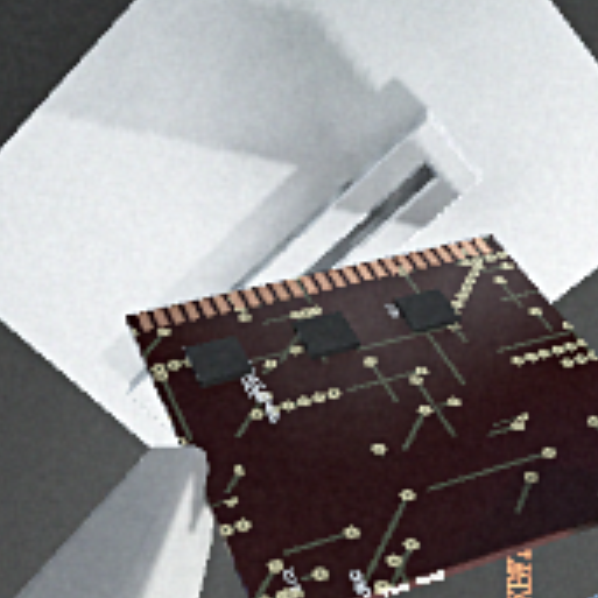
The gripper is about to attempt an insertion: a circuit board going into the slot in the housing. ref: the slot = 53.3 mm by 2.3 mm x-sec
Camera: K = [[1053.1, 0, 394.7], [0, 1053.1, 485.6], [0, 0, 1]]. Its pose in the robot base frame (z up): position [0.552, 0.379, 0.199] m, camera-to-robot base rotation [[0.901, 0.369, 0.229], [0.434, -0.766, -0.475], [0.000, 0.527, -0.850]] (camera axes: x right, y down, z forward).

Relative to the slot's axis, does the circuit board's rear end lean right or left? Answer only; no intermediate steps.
Right
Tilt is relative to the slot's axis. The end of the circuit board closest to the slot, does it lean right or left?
It leans left.
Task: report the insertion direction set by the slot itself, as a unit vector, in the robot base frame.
[0.00, 0.00, -1.00]
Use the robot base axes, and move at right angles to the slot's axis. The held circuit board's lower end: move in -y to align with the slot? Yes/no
Yes
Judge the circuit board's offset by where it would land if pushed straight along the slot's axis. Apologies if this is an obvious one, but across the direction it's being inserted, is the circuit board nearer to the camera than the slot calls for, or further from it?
nearer
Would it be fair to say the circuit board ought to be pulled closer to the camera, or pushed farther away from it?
pushed
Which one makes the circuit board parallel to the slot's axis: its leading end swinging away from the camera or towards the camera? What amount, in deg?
Away, 11°
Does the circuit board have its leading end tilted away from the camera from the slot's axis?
No
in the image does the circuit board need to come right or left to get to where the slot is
left
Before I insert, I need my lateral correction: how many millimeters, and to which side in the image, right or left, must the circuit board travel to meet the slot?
3.0 mm, left
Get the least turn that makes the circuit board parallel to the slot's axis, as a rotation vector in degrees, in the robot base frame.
[-4, -30, 0]
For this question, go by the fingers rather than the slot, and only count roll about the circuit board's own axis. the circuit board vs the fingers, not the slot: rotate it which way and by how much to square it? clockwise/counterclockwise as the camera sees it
counterclockwise, 4°
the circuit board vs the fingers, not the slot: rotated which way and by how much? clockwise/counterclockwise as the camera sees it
clockwise, 4°
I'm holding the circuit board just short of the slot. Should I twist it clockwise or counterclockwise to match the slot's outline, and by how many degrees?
Counterclockwise, 42 degrees.
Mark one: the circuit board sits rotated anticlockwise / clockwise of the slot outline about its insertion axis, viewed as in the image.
clockwise
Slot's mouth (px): (293, 293)
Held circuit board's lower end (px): (318, 276)
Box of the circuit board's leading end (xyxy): [129, 234, 487, 323]
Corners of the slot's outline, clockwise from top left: (167, 396), (425, 165), (436, 177), (178, 405)
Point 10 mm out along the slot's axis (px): (287, 319)
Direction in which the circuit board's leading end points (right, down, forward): [-0.42, -0.69, 0.59]
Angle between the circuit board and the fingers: 30°
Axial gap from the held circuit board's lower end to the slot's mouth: 11.2 mm
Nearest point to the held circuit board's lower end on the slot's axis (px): (287, 323)
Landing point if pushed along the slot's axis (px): (323, 248)
